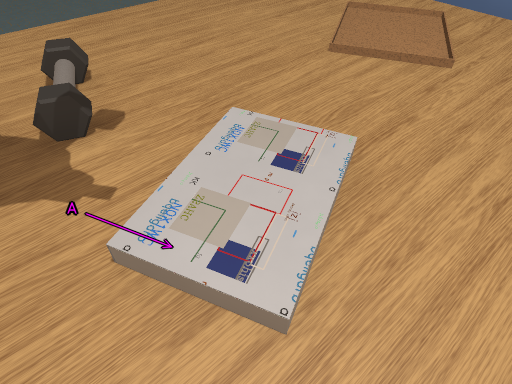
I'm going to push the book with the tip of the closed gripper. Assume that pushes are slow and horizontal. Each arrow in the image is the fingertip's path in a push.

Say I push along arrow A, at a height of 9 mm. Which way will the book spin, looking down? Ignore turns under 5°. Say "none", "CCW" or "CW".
CCW
